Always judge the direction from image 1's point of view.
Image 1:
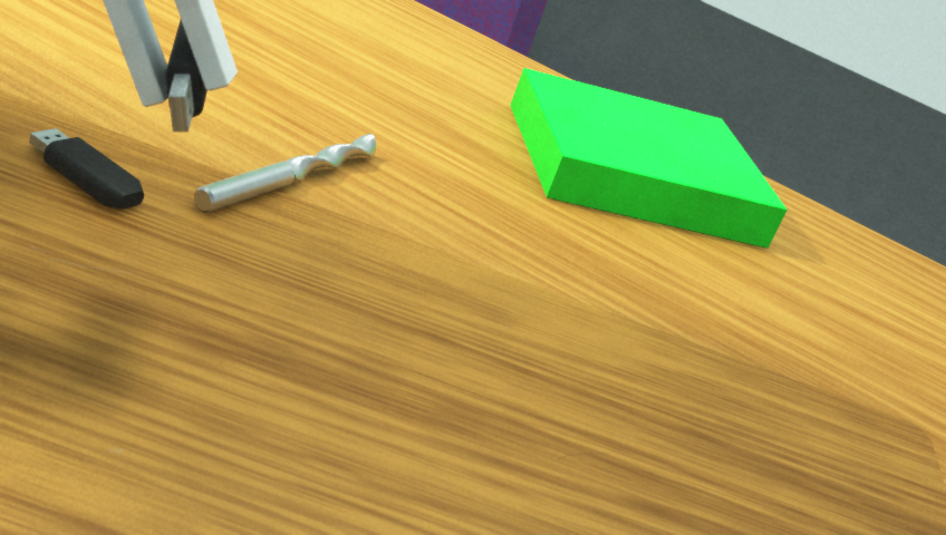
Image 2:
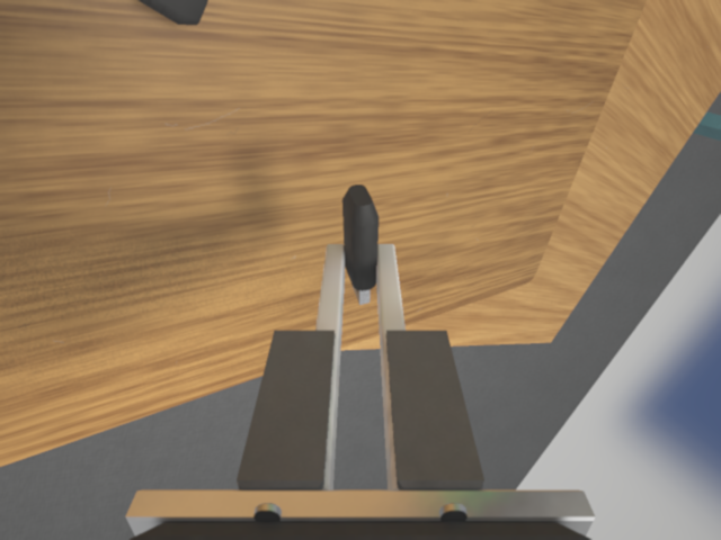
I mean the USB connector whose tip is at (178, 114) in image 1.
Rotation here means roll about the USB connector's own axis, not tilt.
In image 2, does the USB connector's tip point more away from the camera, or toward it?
Away
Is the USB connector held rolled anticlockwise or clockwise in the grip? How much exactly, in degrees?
Clockwise, 18 degrees
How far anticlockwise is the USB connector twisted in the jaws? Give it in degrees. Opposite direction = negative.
-18
